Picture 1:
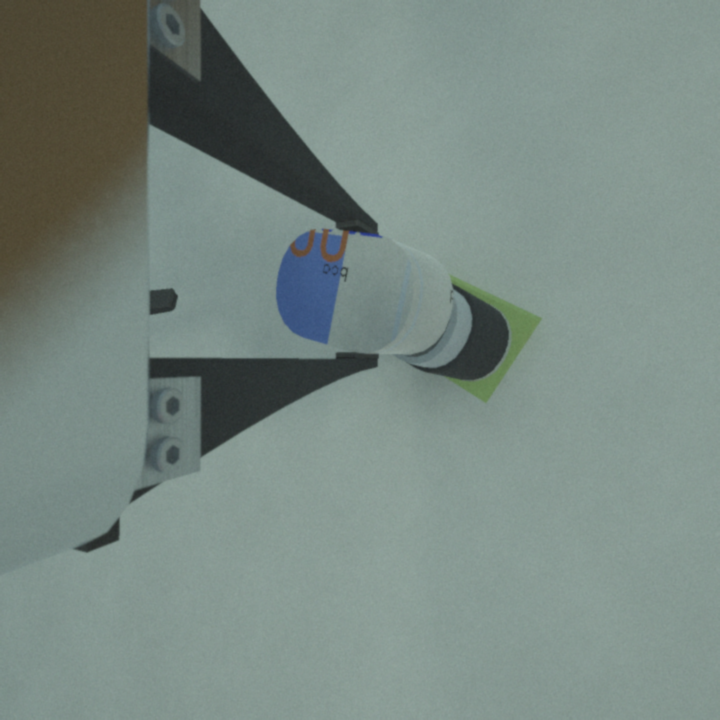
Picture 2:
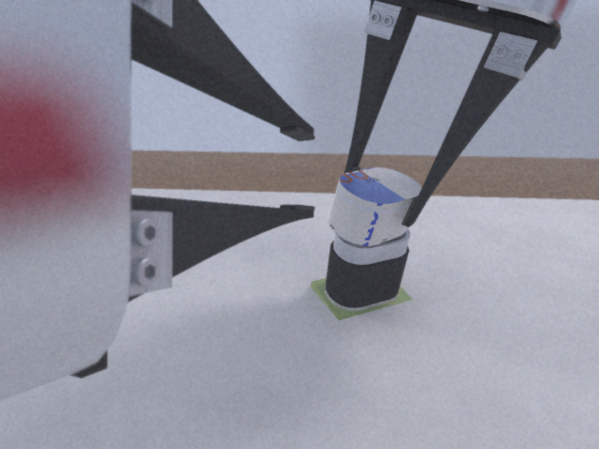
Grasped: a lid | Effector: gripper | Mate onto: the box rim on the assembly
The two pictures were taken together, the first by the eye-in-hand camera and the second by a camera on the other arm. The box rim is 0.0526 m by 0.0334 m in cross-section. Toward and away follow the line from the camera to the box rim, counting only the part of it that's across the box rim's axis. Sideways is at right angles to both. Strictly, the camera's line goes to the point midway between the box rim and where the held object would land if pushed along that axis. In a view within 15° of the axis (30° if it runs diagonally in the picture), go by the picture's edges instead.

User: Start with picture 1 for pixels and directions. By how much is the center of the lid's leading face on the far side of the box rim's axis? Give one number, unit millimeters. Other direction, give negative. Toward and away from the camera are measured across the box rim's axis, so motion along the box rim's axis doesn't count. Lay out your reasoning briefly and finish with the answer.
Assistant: Picture 1: leading end at (384, 298), box rim at (398, 309)
Picture 2: leading end at (367, 224), box rim at (373, 231)
Let g be the gap along the axis, d the offset away from picture 1's camera, and s the offset downward in picture 1
s ≈ -1.9 mm
In picture 1 it looks 6.9 mm out along the axis: 0.57 g + 0.82 d + 0.01 s = 6.9
In picture 2 it looks 4.2 mm out along the axis: 0.86 g - 0.36 d - 0.37 s = 4.2
Solving: g = 5.9 mm, d = 4.3 mm
Final answer: 4.3
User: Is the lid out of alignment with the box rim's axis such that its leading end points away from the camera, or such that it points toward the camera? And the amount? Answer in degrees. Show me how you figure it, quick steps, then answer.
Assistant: Leading end at (384, 298)
30 mm back along its center line: (339, 289)
If it were straight, that would be at (336, 278)
The difference has a component of 5.9 px toward the camera
At about 2.16 px/mm, that's 5.9 / 2.16 = 2.7 mm
Its back end leans asin(2.7 / 30) = 5° that way, so its leading end points away from the camera
Final answer: 5 deg away
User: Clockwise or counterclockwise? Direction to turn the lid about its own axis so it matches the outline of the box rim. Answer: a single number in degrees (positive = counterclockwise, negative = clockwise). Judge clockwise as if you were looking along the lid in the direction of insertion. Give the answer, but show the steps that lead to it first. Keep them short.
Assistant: Across its leading end, its midline runs from (374, 346) to (394, 249)
Matched to the box rim, that would run from (364, 342) to (405, 252)
So it's rolled about 15° counterclockwise
Final answer: -15
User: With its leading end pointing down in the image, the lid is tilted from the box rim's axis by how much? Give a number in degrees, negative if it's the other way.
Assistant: -6
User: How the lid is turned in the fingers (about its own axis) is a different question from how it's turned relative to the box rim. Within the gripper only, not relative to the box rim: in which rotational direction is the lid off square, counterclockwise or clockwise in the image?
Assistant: Clockwise
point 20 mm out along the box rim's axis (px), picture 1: (369, 298)
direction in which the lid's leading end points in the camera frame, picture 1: [0.56, 0.00, 0.83]
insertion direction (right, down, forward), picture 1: [0.59, 0.12, 0.80]
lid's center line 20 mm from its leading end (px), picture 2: (376, 198)
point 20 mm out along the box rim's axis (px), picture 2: (378, 205)
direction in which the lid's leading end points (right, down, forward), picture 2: [-0.19, 0.82, 0.55]
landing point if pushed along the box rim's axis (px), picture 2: (366, 231)
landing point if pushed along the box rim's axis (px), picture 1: (392, 301)
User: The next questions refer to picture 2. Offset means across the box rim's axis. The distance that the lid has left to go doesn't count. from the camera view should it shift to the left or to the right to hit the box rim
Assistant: to the right
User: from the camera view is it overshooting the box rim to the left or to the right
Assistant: to the left
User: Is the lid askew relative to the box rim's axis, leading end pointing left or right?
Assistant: left
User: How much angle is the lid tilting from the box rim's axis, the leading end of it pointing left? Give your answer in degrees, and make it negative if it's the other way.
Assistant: 8
